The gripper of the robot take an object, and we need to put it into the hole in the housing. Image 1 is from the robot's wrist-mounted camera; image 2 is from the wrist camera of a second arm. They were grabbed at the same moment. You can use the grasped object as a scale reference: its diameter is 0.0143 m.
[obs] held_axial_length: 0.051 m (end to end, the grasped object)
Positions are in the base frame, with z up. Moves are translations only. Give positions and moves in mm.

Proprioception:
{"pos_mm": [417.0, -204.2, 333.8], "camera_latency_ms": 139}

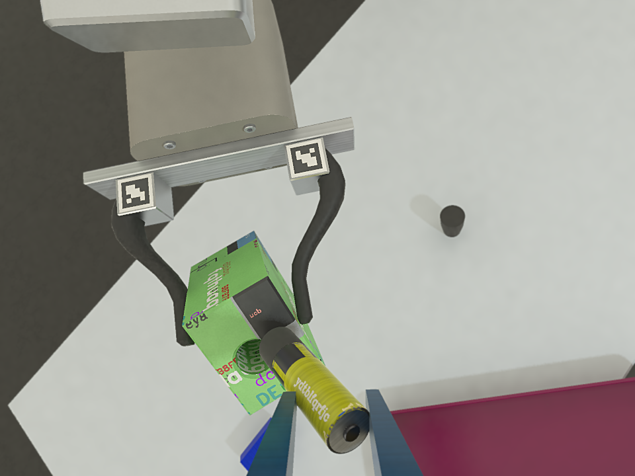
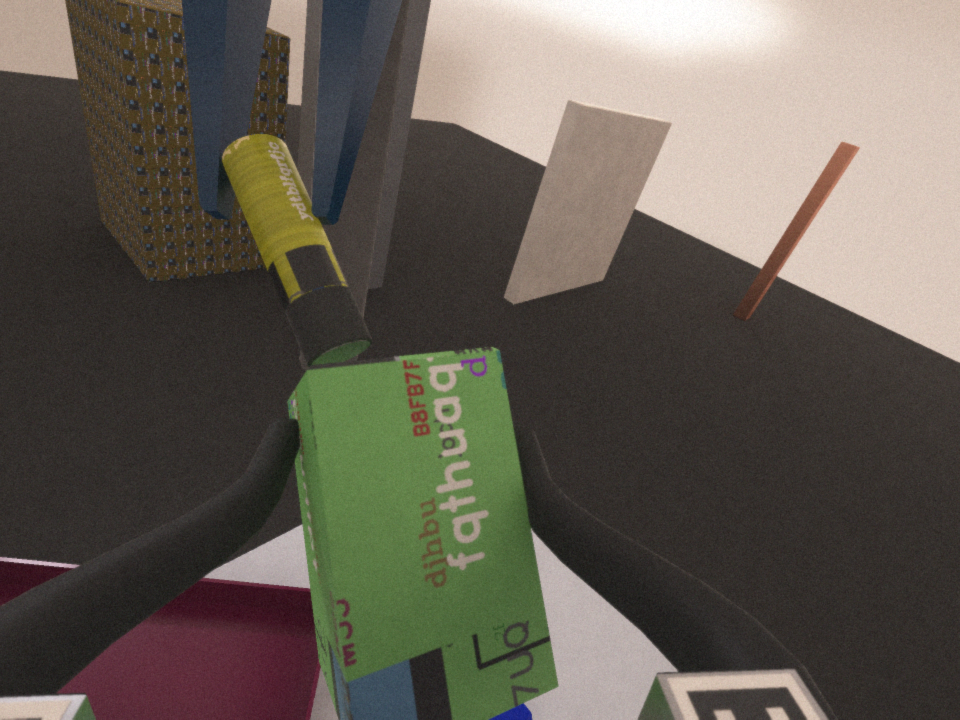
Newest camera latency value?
139 ms
